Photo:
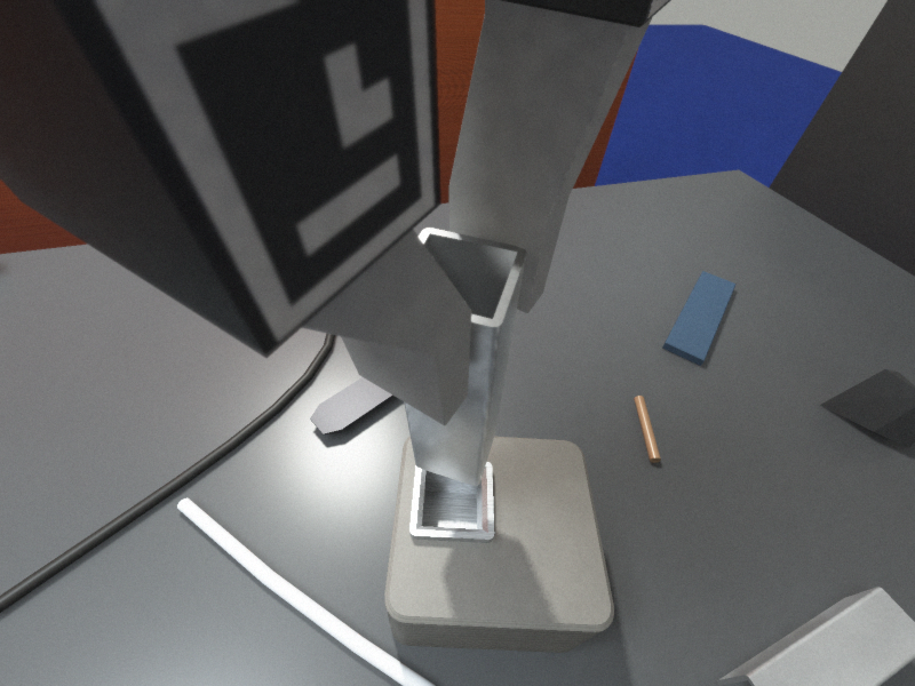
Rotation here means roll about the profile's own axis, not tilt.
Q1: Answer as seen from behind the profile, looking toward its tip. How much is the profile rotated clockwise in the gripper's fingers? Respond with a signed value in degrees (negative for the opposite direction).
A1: -15

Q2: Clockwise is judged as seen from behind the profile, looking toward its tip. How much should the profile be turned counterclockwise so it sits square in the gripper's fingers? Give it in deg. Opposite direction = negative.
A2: -15

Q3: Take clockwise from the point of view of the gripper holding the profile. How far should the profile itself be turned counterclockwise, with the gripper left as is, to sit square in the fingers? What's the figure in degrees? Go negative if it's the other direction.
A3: -15
